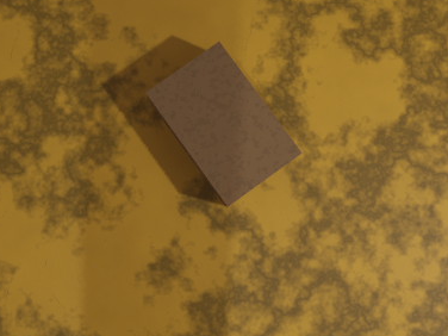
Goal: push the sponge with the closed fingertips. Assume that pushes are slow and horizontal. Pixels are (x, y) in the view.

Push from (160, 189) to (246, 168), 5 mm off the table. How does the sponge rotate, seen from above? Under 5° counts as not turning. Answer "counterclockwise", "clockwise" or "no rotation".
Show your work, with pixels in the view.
In the view, it goes mostly right.
The center of mass is at (222, 126).
The push's line passes below the center of mass.
Pushing right, below the center of mass, turns it counterclockwise.
Answer: counterclockwise
